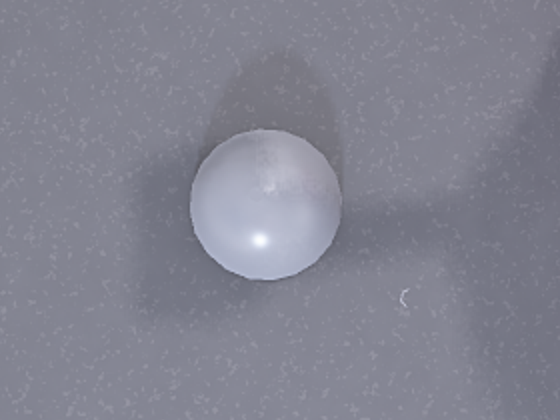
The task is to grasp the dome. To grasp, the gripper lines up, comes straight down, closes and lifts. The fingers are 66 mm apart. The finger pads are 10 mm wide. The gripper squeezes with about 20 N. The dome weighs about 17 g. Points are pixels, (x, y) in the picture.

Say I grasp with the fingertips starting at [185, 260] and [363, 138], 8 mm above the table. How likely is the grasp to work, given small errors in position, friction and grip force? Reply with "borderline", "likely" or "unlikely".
likely
